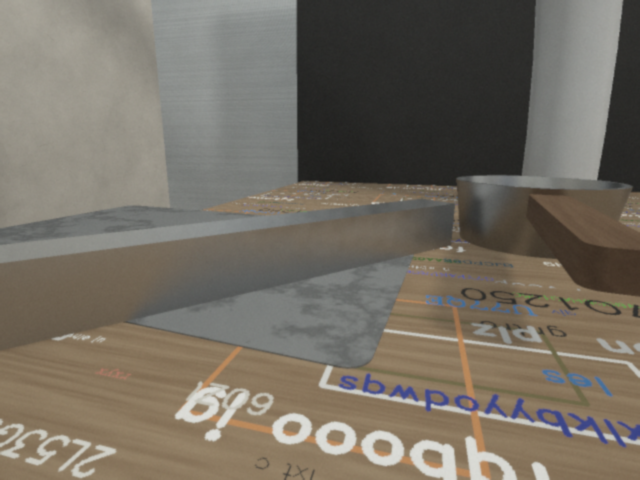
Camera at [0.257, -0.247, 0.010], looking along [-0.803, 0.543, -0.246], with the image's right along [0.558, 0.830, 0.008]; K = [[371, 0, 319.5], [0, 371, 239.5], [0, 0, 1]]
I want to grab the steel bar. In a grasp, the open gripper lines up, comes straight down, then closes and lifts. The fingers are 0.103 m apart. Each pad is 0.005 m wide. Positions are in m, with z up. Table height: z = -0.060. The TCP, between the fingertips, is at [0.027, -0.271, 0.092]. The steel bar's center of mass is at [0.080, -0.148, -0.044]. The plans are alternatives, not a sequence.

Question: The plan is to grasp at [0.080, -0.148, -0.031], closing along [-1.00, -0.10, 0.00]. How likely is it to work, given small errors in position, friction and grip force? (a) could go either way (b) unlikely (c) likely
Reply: a

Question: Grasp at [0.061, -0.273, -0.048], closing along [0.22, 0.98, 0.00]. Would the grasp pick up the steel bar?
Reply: No.
